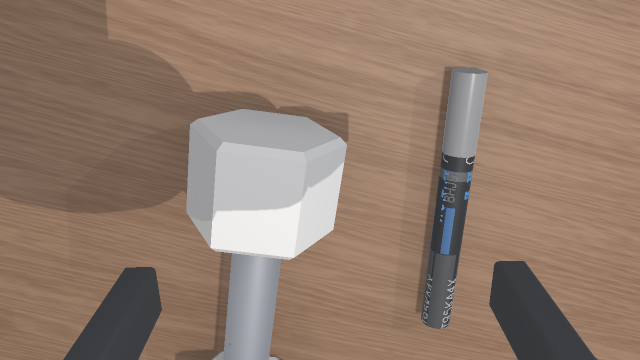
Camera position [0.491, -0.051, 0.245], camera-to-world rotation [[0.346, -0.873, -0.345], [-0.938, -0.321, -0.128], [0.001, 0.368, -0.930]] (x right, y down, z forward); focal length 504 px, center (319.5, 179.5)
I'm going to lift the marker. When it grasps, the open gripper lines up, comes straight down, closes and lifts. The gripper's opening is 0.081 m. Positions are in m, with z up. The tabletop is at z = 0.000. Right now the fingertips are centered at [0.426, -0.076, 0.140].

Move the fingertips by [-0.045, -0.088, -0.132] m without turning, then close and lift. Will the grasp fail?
No

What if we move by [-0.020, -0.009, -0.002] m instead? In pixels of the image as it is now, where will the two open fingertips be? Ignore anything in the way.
[175, 354] and [482, 349]

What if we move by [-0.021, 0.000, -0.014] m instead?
[157, 319] and [440, 314]

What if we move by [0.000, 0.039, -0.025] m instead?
[50, 197] and [338, 192]

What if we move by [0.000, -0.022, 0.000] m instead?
[244, 314] and [568, 309]

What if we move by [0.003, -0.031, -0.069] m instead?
[294, 202] and [509, 198]

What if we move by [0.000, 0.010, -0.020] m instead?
[146, 237] and [436, 232]

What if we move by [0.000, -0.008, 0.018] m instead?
[168, 348] and [549, 342]
